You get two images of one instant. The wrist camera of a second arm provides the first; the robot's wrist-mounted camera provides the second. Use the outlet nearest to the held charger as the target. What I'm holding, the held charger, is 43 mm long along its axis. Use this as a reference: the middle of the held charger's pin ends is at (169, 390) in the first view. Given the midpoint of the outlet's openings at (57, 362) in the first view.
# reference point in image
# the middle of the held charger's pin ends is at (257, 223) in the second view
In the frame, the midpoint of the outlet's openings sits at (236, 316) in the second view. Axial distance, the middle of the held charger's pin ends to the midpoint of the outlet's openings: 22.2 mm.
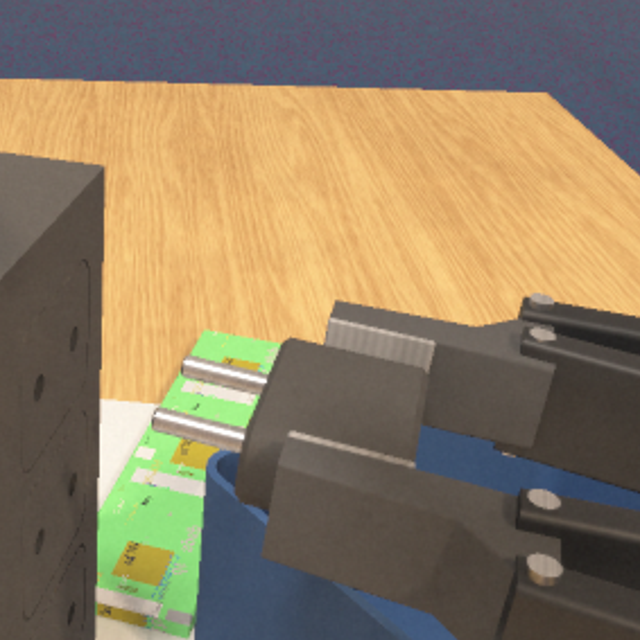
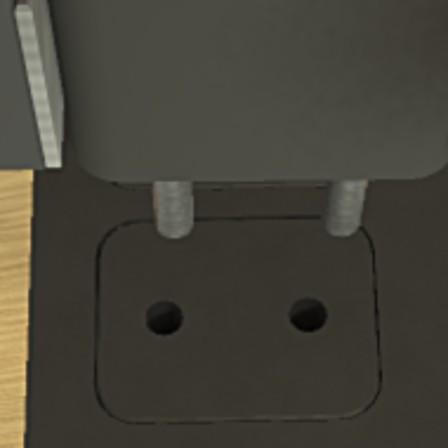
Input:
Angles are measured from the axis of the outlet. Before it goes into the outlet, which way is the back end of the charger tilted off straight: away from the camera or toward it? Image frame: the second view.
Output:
The back end is tilted 4° away from the camera.
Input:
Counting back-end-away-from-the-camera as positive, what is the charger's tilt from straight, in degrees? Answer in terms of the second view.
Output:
4 degrees
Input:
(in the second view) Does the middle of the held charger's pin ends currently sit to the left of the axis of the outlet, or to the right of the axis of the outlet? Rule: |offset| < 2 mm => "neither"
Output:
Right
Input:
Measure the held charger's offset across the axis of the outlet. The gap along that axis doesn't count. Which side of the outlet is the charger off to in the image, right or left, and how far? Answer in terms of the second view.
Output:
Right, 2.5 mm
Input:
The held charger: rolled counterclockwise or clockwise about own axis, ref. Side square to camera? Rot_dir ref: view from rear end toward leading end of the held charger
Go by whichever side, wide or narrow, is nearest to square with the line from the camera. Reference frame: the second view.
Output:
Counterclockwise
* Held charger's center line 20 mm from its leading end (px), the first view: (278, 418)
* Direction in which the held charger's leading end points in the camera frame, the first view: [-0.95, -0.21, 0.24]
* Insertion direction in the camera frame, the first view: [-0.96, -0.15, 0.25]
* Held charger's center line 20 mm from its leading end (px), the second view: (263, 101)
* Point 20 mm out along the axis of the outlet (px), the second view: (235, 235)
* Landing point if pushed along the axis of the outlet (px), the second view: (255, 315)
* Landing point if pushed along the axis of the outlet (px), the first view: (52, 369)
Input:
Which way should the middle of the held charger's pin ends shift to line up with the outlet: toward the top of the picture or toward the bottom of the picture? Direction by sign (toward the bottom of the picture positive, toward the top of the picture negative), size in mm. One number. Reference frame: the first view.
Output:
-1.4
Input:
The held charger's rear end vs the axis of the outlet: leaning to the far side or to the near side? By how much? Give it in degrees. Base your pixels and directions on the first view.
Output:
1 degree to the far side
